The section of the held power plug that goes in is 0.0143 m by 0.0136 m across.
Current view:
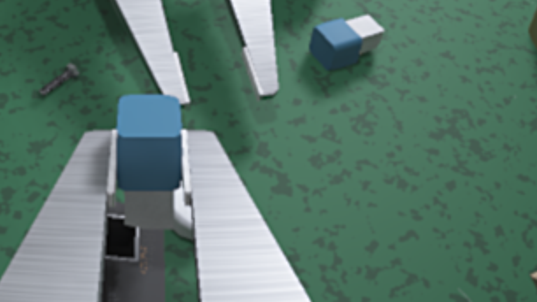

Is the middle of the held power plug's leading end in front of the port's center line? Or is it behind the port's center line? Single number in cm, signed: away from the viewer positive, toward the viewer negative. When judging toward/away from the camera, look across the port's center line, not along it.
0.26
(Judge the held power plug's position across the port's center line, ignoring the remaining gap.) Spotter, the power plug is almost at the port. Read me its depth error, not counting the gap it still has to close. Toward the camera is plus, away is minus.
-2.6 mm
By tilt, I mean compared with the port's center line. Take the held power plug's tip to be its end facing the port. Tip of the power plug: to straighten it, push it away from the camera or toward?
Away
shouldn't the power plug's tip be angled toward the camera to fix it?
no
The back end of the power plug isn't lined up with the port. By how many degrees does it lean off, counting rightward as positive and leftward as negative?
-11°
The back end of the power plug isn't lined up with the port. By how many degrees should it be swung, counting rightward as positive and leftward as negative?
+11°
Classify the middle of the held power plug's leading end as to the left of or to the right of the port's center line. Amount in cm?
0.87 cm right
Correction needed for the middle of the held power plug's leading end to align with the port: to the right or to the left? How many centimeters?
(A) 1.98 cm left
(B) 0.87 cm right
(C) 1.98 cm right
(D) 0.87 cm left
D
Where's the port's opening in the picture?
[112, 236]
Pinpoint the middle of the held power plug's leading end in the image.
[149, 213]
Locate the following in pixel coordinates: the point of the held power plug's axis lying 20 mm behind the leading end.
[149, 159]
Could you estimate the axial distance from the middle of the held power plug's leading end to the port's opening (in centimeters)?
1.27
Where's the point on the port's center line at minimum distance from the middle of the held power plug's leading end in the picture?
[118, 212]
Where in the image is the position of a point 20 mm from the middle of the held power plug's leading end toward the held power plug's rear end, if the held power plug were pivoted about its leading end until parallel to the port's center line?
[161, 170]
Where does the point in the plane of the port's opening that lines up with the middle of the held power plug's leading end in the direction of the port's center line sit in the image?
[142, 236]
